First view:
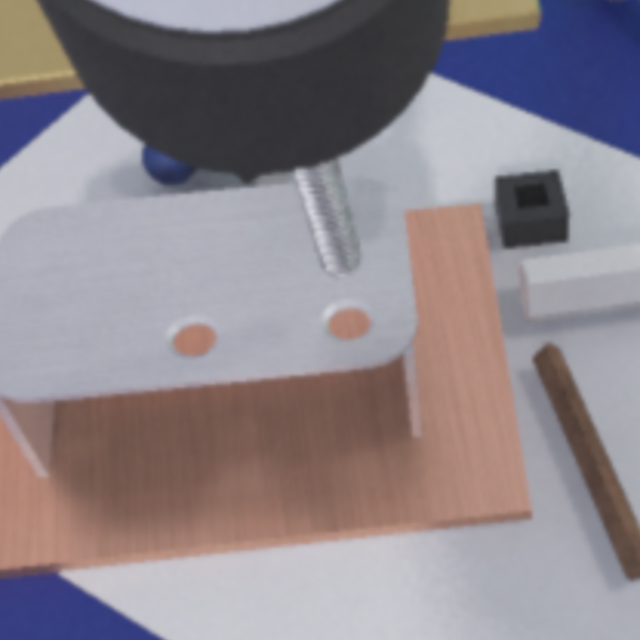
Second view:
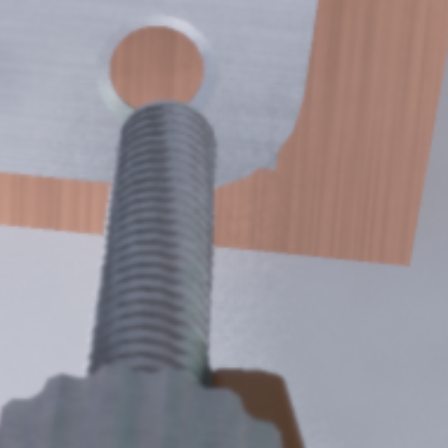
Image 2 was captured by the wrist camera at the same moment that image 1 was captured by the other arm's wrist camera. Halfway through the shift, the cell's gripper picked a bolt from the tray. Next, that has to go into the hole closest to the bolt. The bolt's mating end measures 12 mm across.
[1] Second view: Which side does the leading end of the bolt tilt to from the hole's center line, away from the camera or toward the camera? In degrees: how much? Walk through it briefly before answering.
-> If it were straight, the bolt would be seen about 22° from end-on
It's seen about 30° from end-on
Its rear end leans 30 - 22 = 8° away from the camera, so its leading end points toward the camera
Final answer: toward, 8°
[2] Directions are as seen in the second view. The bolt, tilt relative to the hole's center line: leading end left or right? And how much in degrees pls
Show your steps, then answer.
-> Leading end at (167, 141)
50 mm back along its center line: (142, 412)
If it were straight, that would be at (179, 355)
The difference has a component of 39.9 px left
At about 11.13 px/mm, that's 39.9 / 11.13 = 3.6 mm
Its rear end leans asin(3.6 / 50) = 4° that way, so its leading end points right
Final answer: right, 4°
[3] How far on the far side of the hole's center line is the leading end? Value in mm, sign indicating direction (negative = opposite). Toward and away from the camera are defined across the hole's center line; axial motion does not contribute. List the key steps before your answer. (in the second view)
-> The second view: leading end at (167, 141), hole at (156, 73)
The first view: leading end at (341, 261), hole at (348, 320)
Let g be the gap along the axis, d the offset away from the second view's camera, and s the offset to the right in the second view
s ≈ 0.9 mm
In the second view it looks 8.1 mm out along the axis: 0.34 g + 0.94 d - 0.01 s = 8.1
In the first view it looks 16.1 mm out along the axis: 0.67 g - 0.74 d + 0.07 s = 16.1
Solving: g = 23.9 mm, d = 0.0 mm
Final answer: 0.0
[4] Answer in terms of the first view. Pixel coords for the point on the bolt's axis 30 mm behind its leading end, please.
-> (321, 189)
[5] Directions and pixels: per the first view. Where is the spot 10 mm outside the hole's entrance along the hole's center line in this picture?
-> (344, 297)
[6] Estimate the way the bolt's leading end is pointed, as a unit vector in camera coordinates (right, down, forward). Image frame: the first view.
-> [0.05, 0.38, 0.92]
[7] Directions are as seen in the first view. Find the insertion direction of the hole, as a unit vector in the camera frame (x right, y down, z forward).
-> [0.02, 0.51, 0.86]
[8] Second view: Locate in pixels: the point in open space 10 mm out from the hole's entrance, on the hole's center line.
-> (157, 99)
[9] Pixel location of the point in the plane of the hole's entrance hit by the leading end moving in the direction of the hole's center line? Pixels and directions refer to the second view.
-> (163, 72)
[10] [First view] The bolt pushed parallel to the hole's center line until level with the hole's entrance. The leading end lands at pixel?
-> (351, 319)
